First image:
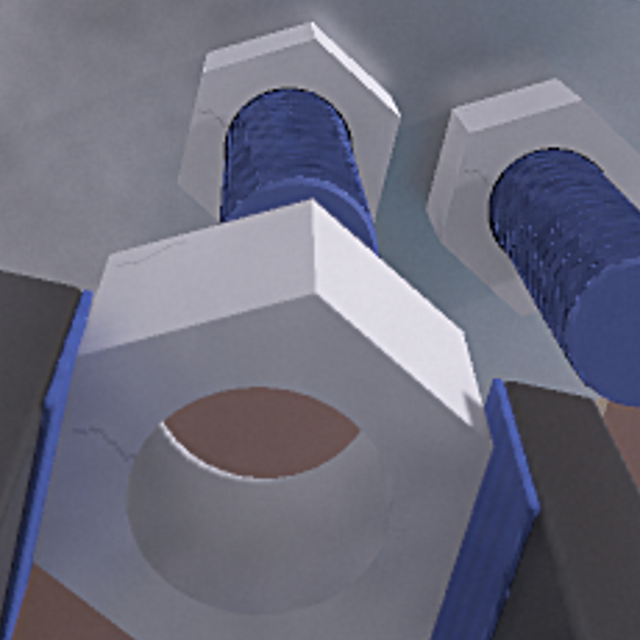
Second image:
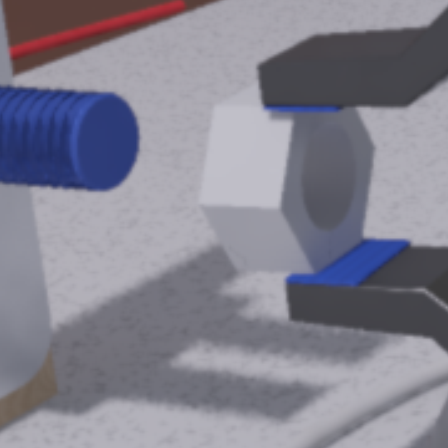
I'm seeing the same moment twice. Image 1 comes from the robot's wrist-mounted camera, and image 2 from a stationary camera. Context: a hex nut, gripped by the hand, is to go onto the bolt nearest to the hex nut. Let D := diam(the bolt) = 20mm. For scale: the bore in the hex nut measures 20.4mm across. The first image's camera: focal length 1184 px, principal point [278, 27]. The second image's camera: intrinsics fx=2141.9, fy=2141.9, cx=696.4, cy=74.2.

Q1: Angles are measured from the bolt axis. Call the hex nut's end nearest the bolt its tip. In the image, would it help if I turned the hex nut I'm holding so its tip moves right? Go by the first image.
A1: No
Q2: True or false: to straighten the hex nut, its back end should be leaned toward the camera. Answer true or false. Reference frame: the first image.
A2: true
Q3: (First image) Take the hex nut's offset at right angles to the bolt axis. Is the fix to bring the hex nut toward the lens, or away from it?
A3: Away from the lens, 0.7 mm.
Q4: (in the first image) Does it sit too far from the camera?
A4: No.
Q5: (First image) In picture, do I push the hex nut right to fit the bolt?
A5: Yes
